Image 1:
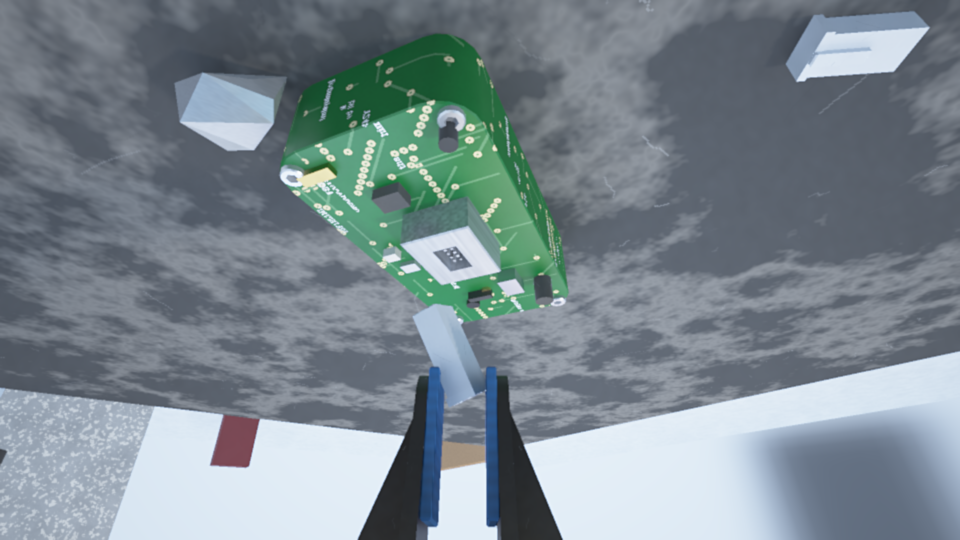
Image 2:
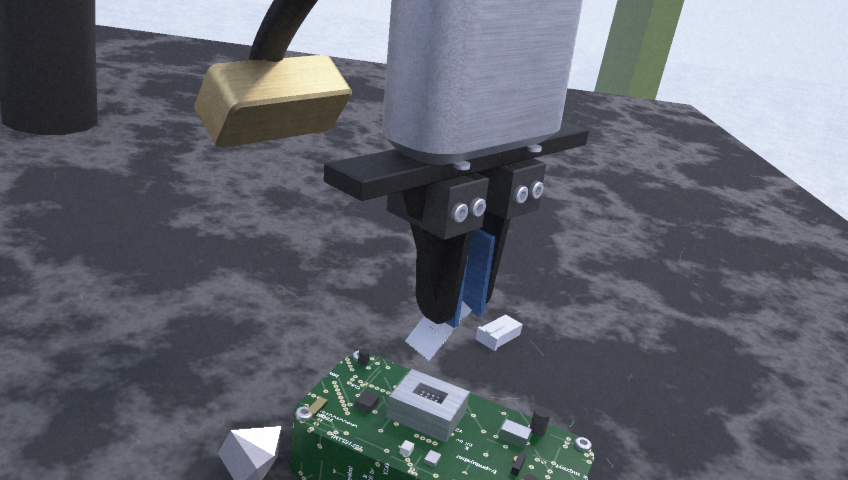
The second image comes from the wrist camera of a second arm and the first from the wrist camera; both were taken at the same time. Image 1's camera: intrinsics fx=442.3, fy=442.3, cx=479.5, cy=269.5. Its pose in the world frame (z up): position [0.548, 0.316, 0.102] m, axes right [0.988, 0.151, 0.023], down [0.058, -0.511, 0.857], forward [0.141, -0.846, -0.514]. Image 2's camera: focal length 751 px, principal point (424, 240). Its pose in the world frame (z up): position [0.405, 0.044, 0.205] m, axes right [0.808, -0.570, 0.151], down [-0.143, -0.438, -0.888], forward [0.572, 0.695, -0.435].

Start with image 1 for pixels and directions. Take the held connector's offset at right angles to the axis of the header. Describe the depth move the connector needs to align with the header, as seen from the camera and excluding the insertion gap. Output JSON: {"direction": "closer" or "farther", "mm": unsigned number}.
{"direction": "farther", "mm": 4.7}
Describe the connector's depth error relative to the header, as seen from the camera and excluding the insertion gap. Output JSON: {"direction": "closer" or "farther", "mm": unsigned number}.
{"direction": "closer", "mm": 4.7}
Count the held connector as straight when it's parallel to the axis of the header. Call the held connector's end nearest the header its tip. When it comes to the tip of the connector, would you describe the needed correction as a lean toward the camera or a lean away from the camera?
Away
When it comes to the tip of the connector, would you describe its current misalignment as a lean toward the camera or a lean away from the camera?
Toward
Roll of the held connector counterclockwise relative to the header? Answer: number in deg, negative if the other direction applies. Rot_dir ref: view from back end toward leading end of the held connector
1
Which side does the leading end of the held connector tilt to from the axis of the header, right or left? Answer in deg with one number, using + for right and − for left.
-25
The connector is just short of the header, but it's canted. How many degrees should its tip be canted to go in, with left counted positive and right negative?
-25°
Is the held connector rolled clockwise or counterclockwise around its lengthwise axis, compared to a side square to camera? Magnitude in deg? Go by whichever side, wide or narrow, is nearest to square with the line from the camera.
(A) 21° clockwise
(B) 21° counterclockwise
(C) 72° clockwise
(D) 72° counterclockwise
B
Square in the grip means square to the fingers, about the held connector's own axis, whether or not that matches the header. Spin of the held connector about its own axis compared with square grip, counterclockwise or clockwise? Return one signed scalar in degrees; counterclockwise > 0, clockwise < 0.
20
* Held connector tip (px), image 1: (432, 310)
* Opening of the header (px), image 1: (453, 259)
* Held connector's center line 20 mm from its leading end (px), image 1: (465, 384)
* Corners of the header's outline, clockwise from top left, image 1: (432, 252), (455, 245), (473, 266), (450, 271)
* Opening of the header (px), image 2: (430, 393)
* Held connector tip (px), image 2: (419, 349)
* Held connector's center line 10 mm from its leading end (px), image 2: (435, 328)
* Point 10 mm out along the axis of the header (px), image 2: (434, 371)
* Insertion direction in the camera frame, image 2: [-0.15, 0.89, 0.43]
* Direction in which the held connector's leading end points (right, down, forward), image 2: [-0.57, 0.78, 0.25]
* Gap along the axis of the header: 18.3 mm
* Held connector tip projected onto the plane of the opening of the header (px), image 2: (411, 390)
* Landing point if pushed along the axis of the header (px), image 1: (434, 249)
